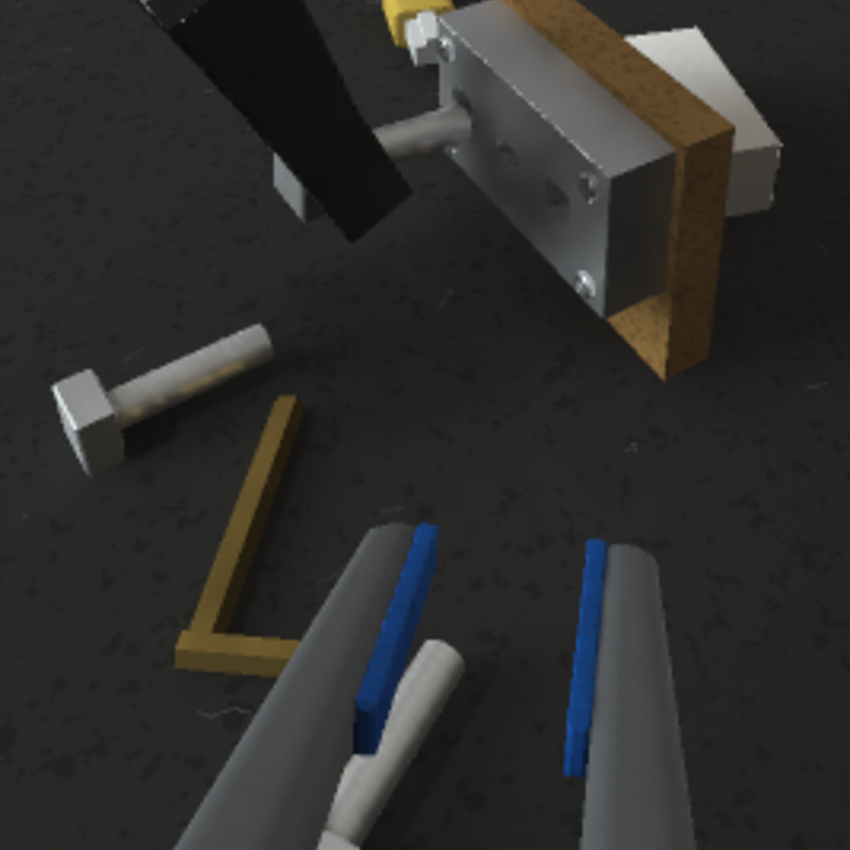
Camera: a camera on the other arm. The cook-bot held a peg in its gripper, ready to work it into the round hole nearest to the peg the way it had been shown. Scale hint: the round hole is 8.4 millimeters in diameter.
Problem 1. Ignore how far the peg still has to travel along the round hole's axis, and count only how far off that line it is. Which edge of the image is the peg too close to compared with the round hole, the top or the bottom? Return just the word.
bottom
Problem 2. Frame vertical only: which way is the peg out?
Toward the bottom
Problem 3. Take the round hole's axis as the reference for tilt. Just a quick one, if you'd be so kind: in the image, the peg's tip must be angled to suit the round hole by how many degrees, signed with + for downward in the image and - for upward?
-2°
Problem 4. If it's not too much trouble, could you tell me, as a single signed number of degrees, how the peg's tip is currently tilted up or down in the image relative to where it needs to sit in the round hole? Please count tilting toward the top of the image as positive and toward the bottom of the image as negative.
-2°
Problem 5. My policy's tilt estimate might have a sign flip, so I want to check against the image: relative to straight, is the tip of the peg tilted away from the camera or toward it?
The tip is tilted away from the camera.
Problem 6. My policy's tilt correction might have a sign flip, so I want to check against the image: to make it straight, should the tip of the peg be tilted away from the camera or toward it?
The tip should be tilted toward the camera.
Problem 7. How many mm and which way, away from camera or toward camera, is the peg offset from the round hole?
5.4 mm toward the camera.
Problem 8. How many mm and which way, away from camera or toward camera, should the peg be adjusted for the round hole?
5.4 mm away from the camera.
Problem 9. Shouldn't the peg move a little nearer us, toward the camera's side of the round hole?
No
